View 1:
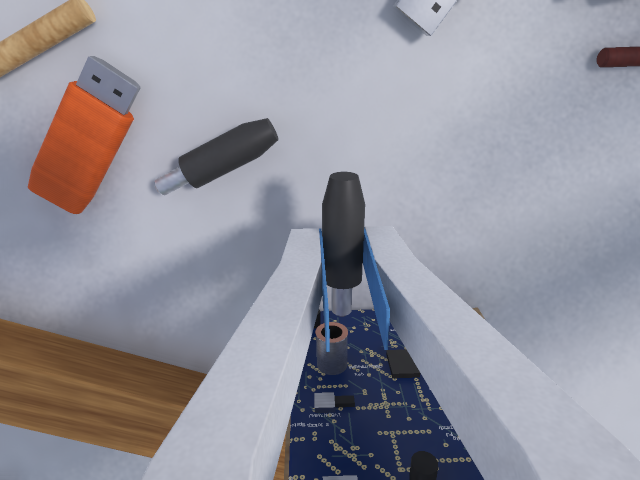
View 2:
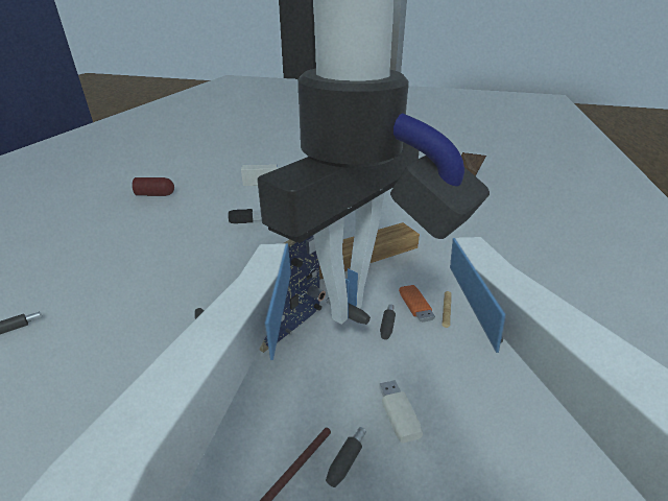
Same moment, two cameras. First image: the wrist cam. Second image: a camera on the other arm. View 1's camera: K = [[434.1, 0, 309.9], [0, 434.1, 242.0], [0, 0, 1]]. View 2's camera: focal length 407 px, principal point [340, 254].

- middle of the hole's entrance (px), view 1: [331, 332]
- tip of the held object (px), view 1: [341, 312]
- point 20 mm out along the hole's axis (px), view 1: [331, 271]
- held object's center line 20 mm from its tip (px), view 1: [342, 248]
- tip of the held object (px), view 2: [327, 299]
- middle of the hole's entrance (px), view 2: [322, 296]
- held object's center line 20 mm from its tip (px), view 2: [347, 309]
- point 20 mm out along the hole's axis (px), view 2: [341, 306]
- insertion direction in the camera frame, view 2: [-0.79, -0.34, 0.51]
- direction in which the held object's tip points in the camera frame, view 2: [-0.78, -0.33, 0.53]
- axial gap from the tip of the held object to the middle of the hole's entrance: 8.2 mm
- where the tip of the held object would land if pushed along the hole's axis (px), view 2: [319, 295]
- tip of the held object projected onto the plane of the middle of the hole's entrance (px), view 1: [341, 336]
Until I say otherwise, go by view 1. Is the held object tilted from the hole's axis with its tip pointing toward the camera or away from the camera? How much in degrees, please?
1.0° away
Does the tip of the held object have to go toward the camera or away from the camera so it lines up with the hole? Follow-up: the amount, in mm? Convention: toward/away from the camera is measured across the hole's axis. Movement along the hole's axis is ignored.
1.8 mm away
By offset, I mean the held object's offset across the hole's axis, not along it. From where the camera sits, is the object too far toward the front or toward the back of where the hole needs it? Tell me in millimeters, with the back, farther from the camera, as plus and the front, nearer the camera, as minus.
-1.8 mm
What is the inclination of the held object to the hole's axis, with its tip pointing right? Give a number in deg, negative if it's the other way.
-0.9
